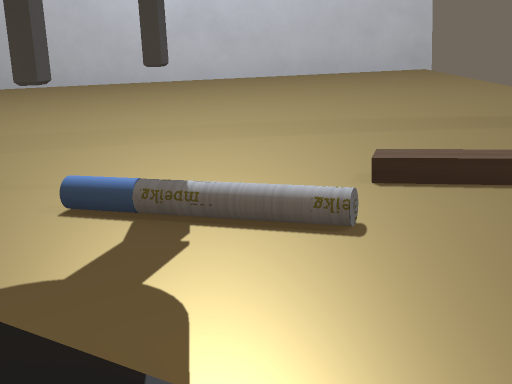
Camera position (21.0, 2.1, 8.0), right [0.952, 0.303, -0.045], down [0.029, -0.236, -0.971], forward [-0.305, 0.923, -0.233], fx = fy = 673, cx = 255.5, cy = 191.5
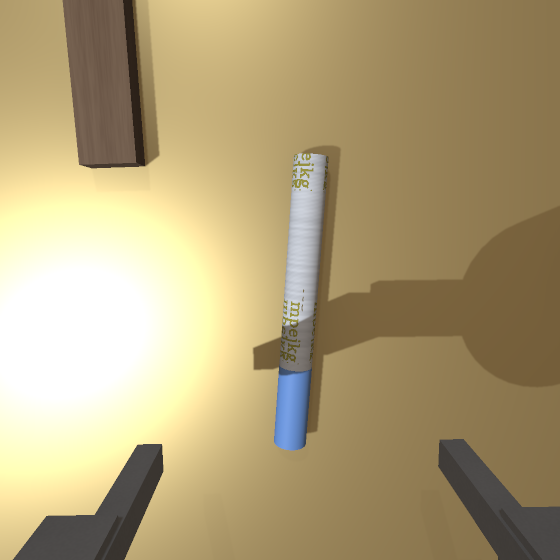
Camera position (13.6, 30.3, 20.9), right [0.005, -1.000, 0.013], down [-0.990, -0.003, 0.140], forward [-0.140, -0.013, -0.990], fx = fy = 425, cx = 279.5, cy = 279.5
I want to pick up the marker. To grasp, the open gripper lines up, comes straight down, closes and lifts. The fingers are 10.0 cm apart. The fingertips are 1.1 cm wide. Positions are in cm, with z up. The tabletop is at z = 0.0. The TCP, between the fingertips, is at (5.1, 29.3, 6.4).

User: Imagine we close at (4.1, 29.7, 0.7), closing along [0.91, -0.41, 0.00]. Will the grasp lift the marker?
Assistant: No.

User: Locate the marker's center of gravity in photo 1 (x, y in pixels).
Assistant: (199, 198)
